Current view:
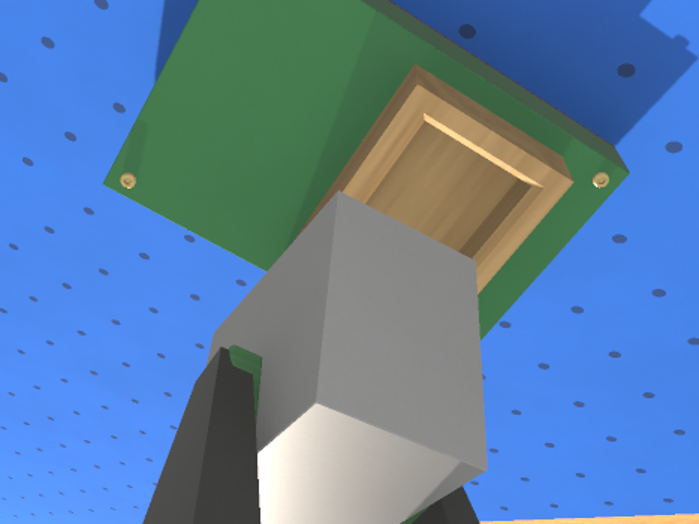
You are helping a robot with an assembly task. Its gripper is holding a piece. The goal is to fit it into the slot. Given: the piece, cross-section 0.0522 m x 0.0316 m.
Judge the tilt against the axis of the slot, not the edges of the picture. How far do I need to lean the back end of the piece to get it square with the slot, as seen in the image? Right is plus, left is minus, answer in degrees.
2°

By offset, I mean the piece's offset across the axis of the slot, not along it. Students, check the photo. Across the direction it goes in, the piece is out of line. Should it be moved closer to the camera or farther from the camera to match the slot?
Farther

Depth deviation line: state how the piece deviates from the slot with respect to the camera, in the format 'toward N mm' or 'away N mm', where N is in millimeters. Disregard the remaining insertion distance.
toward 9.4 mm

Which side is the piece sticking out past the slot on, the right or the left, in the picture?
left

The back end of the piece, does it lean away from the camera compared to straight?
Yes

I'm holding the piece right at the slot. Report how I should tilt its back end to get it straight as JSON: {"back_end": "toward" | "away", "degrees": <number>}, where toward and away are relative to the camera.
{"back_end": "toward", "degrees": 16}

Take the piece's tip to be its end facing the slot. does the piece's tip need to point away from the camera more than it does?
yes
